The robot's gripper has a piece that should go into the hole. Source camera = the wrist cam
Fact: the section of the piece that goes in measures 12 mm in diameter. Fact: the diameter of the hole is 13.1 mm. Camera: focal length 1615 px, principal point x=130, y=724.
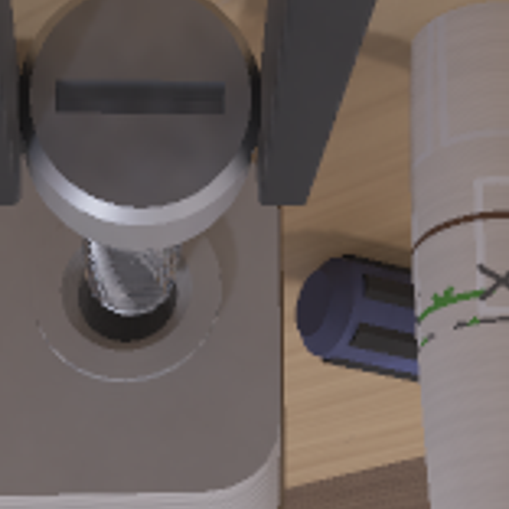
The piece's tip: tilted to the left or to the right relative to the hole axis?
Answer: Left
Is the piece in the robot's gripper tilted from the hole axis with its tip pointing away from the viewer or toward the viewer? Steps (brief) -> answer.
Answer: Tip at x=130, y=270
50 mm back along its center line: x=138, y=135
If it were straight, that would be at x=90, y=48
The difference has a component of 89.2 px toward the viewer
At about 9.33 px/mm, that's 89.2 / 9.33 = 9.6 mm
Its back end leans asin(9.6 / 50) = 11° that way, so its tip points away from the viewer
=> Away
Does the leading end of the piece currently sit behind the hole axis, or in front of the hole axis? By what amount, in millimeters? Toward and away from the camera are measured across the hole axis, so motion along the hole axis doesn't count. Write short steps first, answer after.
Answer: Tip at x=130, y=270, hole at x=126, y=288
Gap along the axis ≈ 1.2 mm
Pushed straight in, it lands at x=131, y=274
Its miss has a component of 12.1 px away from the viewer
Scale that way ≈ 7.23 px/mm
Offset = 12.1 / 7.23 = 1.7 mm
=> Behind, 1.7 mm
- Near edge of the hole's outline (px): x=135, y=334
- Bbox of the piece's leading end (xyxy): [86, 226, 174, 314]
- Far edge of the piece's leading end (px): x=122, y=226
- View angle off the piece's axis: 15°
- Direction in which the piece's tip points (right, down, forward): [-0.02, -0.02, 1.00]
